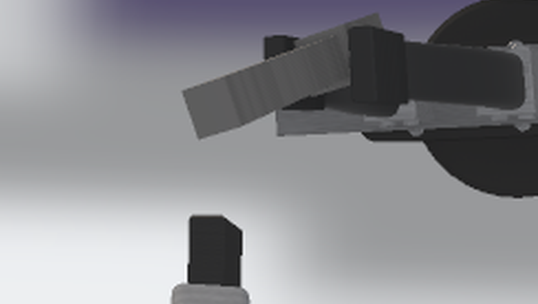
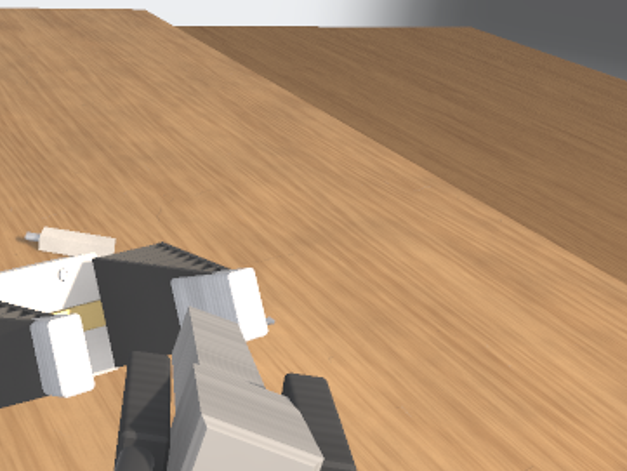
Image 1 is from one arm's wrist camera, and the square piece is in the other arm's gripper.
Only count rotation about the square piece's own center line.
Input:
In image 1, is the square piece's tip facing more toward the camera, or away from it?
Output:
Toward
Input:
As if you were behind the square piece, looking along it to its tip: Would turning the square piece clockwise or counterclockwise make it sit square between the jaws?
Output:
Counterclockwise
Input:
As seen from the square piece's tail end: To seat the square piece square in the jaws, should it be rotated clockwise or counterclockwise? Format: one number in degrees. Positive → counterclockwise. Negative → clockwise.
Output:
11.9
